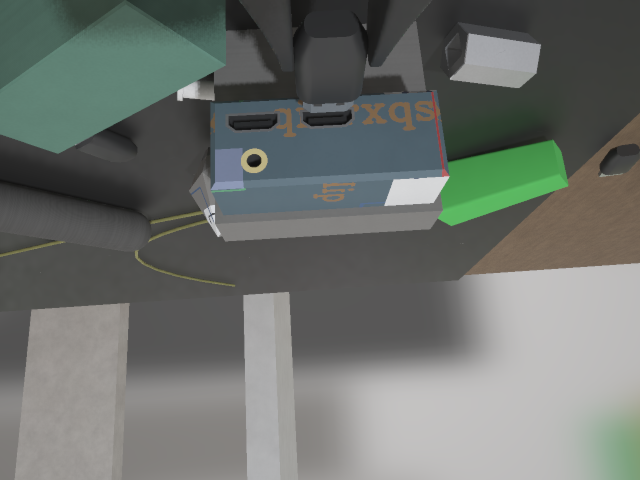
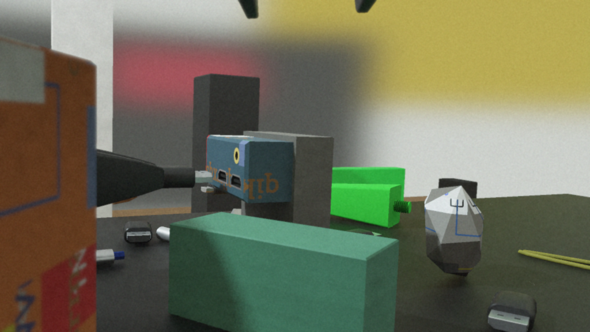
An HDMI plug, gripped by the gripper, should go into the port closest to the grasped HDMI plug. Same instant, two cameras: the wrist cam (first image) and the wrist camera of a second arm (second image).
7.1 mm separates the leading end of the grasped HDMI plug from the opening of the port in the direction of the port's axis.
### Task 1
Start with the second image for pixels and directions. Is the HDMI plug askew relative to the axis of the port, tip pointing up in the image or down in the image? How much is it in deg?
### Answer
0°

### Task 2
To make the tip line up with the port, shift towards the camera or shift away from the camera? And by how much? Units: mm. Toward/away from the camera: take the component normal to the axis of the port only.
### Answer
0 mm

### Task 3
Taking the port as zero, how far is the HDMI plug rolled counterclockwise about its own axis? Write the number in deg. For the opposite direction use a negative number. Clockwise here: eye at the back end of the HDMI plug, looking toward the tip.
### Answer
0
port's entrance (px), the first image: (327, 118)
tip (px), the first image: (328, 105)
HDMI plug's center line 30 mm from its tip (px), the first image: (330, 35)
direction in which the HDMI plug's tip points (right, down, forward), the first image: [0.00, 0.30, 0.95]
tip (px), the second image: (208, 176)
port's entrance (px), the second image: (222, 176)
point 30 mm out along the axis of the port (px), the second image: (163, 176)
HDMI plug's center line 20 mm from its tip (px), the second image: (169, 176)
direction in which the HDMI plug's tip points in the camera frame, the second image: [0.90, 0.00, 0.43]
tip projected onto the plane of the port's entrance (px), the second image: (222, 176)
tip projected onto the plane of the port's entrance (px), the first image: (327, 118)
